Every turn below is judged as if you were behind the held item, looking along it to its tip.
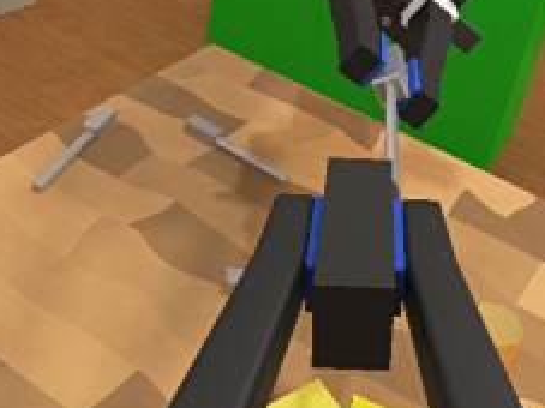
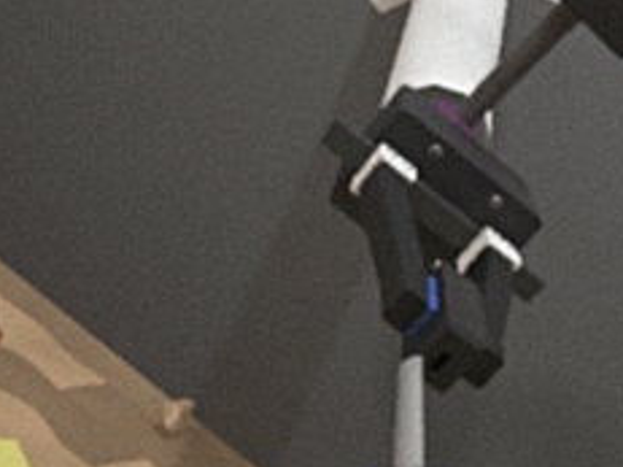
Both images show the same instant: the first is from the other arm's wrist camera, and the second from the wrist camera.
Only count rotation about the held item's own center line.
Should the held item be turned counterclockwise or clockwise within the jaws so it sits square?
clockwise
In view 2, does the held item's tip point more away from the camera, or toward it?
away
